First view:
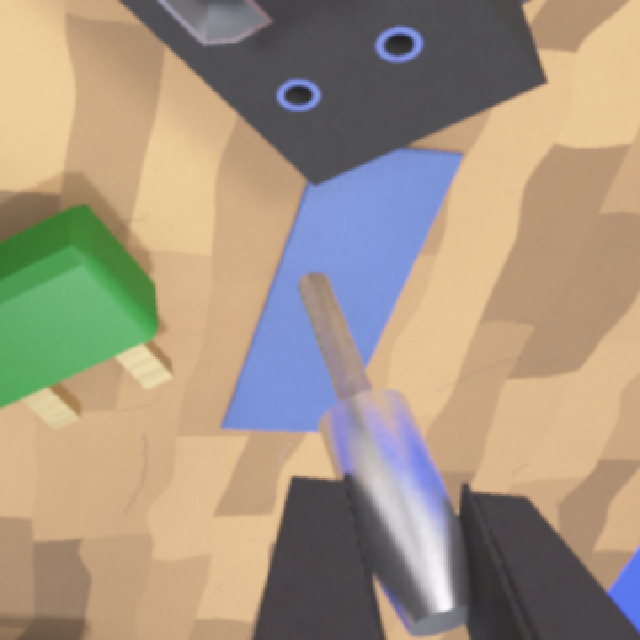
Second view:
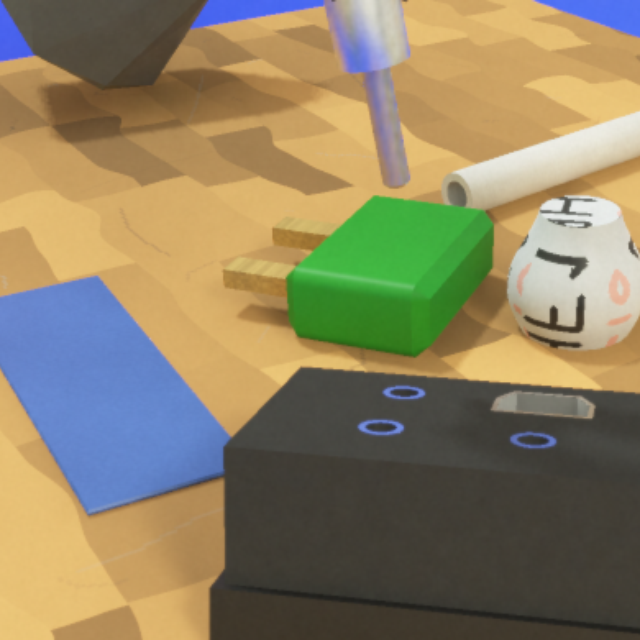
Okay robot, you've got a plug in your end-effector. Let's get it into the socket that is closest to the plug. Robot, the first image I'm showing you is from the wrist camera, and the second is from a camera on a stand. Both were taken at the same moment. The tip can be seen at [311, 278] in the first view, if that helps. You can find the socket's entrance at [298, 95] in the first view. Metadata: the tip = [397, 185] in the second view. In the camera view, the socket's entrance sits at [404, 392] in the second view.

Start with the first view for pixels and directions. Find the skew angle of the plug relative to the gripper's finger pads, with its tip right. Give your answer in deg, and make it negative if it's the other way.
-16
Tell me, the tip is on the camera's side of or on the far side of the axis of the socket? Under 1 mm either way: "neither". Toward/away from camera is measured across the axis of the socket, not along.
Far side
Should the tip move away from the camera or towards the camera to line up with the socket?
Towards
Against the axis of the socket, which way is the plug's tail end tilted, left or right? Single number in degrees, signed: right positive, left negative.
16
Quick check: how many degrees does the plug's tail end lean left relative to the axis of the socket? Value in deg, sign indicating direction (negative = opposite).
-16
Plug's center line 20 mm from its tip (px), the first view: [370, 432]
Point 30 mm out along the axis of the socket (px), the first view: [304, 266]
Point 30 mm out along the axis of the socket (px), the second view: [409, 190]
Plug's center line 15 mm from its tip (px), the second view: [377, 82]
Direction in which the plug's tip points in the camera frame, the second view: [0.17, 0.86, 0.48]
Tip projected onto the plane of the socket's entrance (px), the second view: [392, 391]
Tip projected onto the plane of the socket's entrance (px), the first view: [304, 103]
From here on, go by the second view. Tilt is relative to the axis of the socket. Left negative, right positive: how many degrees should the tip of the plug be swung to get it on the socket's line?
-12°
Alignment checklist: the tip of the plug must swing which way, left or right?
left
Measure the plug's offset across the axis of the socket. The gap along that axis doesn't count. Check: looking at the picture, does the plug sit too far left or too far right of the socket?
Too far left
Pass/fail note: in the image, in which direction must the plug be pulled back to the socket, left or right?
Right
